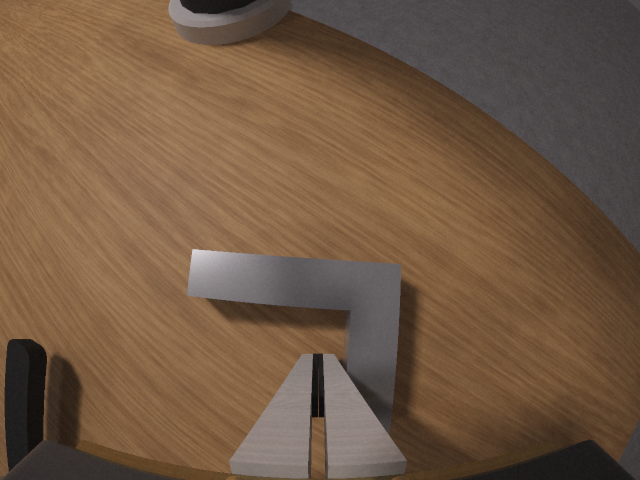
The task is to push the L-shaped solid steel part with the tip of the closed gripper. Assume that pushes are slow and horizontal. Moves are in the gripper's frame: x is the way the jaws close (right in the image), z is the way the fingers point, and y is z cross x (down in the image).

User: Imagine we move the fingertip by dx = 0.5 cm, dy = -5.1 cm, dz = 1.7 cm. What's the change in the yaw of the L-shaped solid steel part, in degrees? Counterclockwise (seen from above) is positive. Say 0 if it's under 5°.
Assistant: 0
